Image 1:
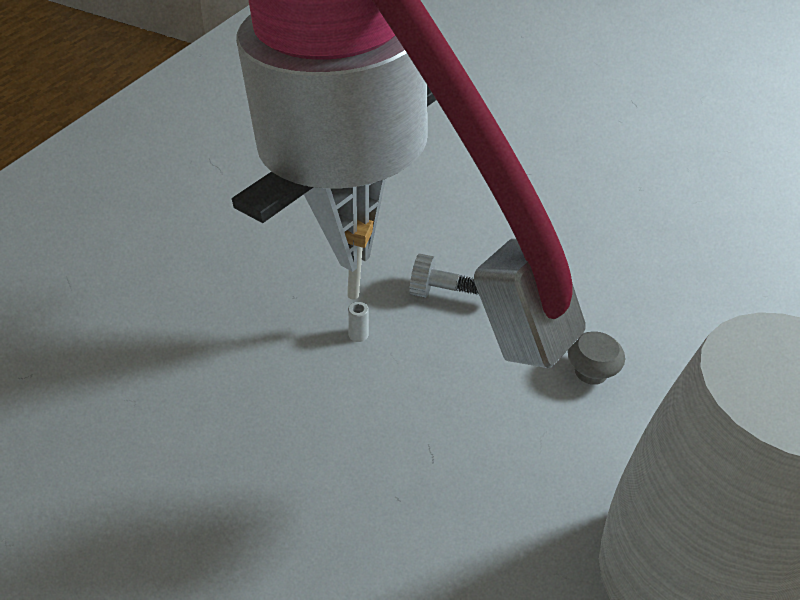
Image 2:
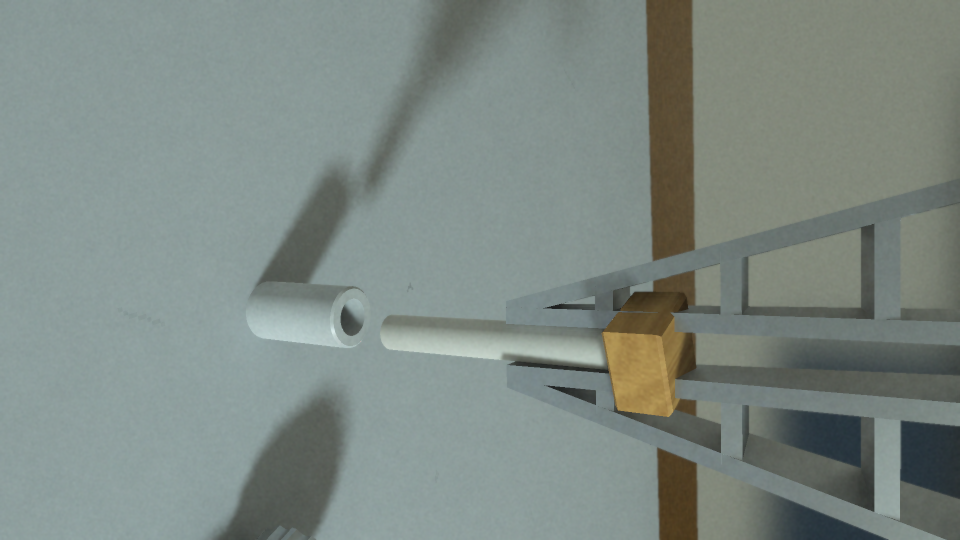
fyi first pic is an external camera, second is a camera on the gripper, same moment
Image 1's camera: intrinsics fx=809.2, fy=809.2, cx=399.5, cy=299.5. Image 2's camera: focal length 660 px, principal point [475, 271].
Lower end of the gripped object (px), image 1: [353, 294]
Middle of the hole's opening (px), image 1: [358, 308]
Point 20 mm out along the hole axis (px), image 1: [358, 280]
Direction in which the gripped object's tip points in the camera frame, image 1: [-0.08, 0.64, 0.76]
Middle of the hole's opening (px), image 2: [352, 317]
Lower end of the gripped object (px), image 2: [392, 331]
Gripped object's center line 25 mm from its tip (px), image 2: [512, 340]
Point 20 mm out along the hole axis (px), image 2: [451, 325]
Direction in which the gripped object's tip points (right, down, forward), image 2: [-0.82, 0.00, 0.57]
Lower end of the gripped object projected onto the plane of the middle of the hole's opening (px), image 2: [374, 330]
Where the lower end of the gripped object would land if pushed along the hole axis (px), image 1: [353, 300]

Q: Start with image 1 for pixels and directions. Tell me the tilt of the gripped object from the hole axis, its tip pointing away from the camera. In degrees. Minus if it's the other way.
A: 5.2

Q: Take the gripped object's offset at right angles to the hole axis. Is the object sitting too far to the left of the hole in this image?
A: Yes

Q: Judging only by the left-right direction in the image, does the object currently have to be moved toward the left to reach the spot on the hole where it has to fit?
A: No

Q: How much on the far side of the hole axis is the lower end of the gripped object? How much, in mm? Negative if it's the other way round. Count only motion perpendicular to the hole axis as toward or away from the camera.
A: 6

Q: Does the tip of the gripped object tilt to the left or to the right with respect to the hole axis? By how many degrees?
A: 2.9° left

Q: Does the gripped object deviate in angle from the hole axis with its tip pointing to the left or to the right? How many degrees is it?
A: 2.9° left

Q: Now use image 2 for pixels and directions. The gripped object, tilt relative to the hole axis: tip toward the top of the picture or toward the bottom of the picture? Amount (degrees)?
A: 1.1° down

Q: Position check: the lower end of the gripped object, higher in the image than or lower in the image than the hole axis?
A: Lower
